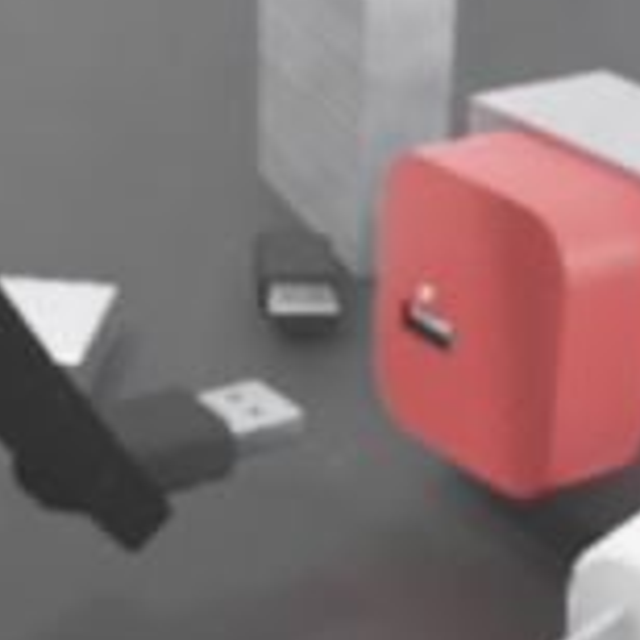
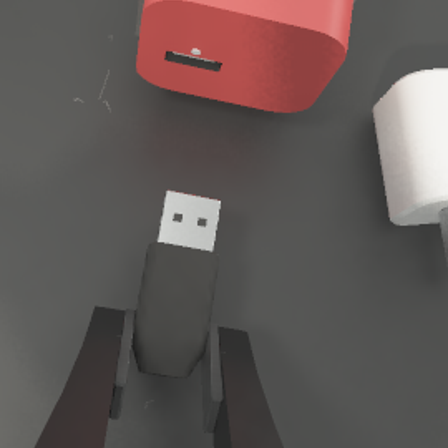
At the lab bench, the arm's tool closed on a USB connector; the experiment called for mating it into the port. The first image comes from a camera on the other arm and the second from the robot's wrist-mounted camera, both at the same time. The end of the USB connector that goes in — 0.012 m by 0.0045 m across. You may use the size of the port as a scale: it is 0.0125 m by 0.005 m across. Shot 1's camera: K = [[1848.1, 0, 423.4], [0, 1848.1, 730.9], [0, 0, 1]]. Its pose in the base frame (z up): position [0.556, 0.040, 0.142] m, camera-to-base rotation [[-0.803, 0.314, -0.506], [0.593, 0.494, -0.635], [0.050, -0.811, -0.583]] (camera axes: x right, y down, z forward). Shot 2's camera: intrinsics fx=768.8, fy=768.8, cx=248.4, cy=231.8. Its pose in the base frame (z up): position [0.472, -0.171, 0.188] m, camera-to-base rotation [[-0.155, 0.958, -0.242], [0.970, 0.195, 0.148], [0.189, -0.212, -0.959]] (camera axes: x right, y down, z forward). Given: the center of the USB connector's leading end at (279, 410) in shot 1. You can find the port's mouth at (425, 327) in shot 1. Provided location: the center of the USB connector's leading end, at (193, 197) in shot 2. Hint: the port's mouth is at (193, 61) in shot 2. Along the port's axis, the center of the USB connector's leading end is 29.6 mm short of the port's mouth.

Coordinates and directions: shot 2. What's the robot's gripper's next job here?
Shift the USB connector 5.0 mm to the left and 4.2 mm toward the viewer. Then slide it straight in.
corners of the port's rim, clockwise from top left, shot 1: (401, 296), (452, 326), (450, 358), (399, 328)
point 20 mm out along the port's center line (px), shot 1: (314, 356)
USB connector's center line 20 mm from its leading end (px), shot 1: (155, 444)
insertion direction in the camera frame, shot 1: [0.80, -0.32, 0.51]
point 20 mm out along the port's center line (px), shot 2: (178, 145)
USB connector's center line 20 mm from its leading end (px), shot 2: (177, 286)
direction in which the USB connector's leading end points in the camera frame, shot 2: [0.14, -0.96, 0.24]
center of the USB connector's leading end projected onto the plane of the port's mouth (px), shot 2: (213, 73)
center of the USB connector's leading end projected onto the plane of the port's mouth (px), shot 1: (445, 364)
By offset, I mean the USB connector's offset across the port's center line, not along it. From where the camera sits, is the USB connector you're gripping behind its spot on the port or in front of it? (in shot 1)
In front
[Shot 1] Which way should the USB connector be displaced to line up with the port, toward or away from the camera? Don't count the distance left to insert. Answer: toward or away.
away
